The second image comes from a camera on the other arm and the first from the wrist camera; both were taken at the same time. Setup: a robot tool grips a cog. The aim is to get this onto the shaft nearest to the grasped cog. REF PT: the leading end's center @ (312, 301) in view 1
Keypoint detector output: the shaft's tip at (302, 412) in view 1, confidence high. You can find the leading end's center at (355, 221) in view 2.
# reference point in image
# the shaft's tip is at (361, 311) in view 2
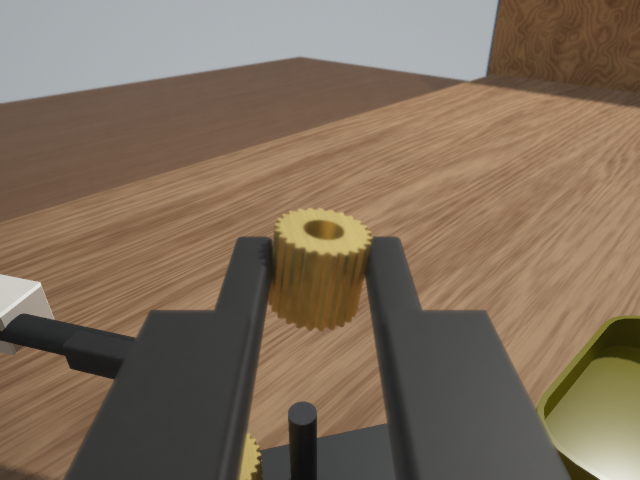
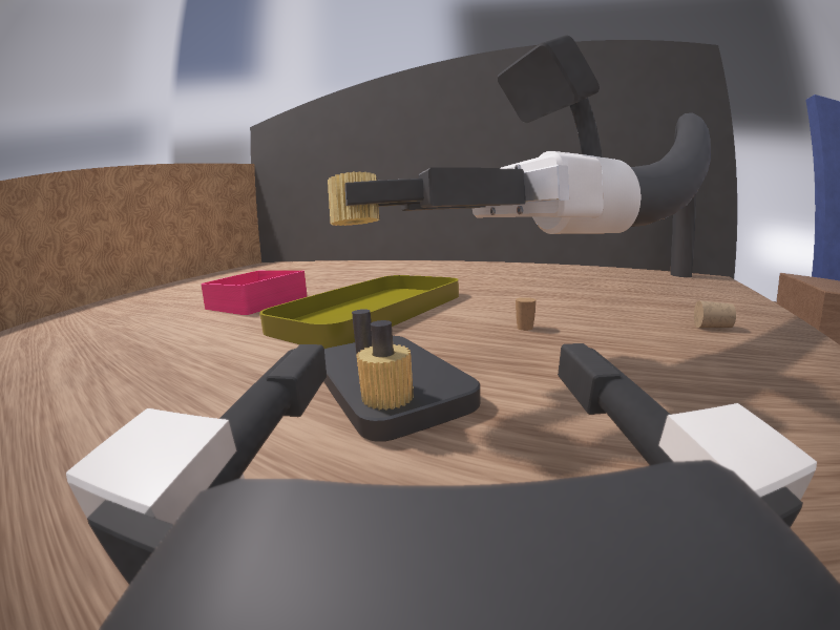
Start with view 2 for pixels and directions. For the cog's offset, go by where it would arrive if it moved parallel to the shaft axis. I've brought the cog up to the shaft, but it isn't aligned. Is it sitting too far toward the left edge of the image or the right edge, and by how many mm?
The right edge, 0.7 mm
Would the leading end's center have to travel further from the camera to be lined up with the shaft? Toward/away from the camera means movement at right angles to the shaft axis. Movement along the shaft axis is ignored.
no
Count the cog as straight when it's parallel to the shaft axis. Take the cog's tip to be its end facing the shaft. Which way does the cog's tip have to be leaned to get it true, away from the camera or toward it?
Away
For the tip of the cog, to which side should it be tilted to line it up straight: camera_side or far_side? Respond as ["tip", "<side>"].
["tip", "far_side"]
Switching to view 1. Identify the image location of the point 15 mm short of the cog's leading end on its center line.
(319, 256)
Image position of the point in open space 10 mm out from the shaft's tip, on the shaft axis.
(301, 391)
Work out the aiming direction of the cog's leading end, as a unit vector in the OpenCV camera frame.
[-0.13, 0.87, 0.48]
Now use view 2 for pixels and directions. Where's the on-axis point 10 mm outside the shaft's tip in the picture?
(359, 292)
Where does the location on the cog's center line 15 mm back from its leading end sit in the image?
(353, 193)
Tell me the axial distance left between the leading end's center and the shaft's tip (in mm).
46.4
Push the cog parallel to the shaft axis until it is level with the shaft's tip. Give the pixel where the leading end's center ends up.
(362, 309)
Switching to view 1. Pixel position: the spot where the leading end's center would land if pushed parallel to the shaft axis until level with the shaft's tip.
(313, 415)
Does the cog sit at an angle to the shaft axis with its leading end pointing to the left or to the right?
left
